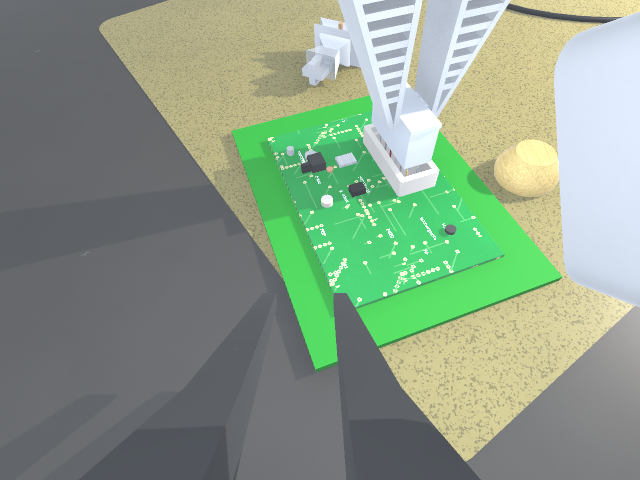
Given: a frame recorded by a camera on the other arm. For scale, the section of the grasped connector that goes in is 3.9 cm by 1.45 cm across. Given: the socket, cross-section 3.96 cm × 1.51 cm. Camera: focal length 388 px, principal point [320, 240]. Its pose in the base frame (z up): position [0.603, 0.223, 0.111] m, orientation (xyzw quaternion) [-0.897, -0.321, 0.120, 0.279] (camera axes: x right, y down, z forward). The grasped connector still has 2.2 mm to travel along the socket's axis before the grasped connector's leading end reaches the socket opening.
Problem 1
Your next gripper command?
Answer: Shift the grasped connector 0.6 mm right and 2.2 mm closer to the camera. Then guide it straight in.

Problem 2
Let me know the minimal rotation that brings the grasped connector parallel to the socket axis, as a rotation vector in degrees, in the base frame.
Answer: [0, 0, 0]

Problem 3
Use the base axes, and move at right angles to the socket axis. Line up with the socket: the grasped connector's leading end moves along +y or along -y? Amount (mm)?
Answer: 1.7 mm -y

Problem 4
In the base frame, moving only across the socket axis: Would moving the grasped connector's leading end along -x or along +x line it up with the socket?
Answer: +x

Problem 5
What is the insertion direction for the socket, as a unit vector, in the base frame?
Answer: [0.00, 0.00, -1.00]

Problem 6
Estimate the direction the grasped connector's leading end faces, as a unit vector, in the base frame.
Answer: [0.00, 0.00, -1.00]

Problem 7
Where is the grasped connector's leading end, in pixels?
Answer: [399, 141]

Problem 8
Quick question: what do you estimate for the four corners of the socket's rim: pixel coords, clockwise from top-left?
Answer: [370, 127], [395, 121], [431, 168], [404, 177]

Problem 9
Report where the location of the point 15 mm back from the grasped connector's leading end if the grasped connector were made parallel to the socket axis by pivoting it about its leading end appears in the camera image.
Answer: [403, 116]

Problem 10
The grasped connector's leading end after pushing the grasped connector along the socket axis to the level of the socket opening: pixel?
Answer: [398, 144]

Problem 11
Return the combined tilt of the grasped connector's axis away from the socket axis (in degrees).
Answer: 0
